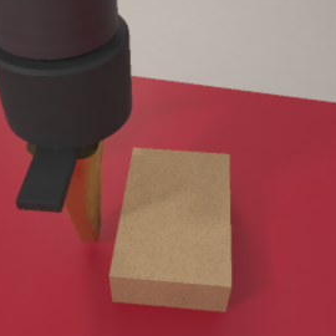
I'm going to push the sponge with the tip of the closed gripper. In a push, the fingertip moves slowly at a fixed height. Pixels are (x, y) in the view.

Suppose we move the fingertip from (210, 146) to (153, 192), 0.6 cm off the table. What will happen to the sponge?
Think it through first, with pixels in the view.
In the view, it goes mostly left.
The center of mass is at (175, 222). Projected to the push's height, it's at (174, 230).
The push's line passes above the center of mass.
Pushing left, above the center of mass, turns it counterclockwise.
Answer: It slides, and turns counterclockwise by about 20° (seen from above).
